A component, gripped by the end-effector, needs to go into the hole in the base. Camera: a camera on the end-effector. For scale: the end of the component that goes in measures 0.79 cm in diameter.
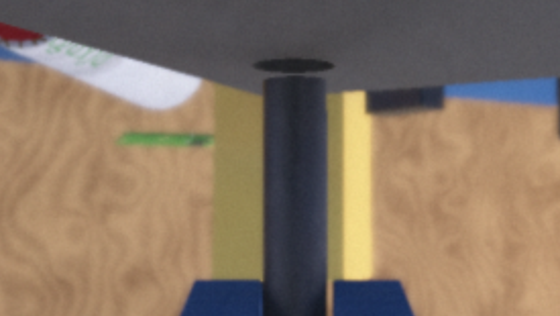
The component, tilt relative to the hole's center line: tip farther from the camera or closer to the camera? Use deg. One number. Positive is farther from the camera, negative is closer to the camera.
0

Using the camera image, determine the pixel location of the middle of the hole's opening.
[293, 66]

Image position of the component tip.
[295, 81]

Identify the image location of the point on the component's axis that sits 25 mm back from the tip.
[295, 286]

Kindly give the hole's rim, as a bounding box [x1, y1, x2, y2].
[252, 58, 334, 73]

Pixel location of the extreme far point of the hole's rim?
[293, 73]

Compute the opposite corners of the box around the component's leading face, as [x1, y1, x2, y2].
[263, 75, 327, 86]

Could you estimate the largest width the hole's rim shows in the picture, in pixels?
83 px

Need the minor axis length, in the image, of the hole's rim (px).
15 px

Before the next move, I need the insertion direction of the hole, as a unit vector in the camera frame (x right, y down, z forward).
[0.00, -0.99, 0.13]

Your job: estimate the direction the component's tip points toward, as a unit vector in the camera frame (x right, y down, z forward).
[0.00, -0.99, 0.13]

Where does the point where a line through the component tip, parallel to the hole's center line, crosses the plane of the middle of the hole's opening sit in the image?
[295, 66]
